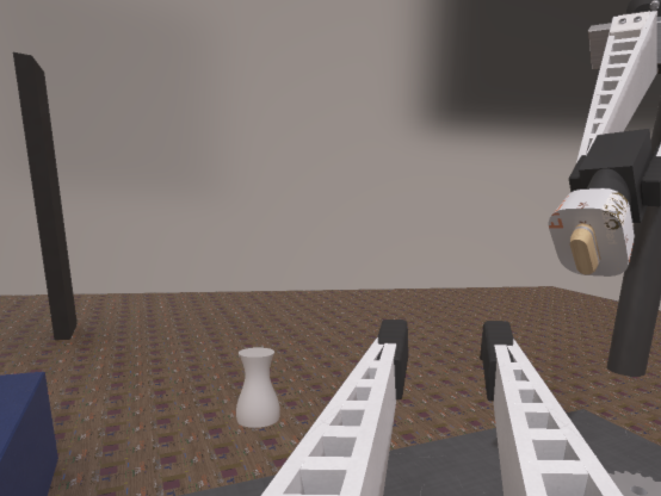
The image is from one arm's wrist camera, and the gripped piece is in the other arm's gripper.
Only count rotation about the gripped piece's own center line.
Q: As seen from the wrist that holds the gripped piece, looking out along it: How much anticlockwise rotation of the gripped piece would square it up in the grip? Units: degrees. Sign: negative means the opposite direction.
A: 6
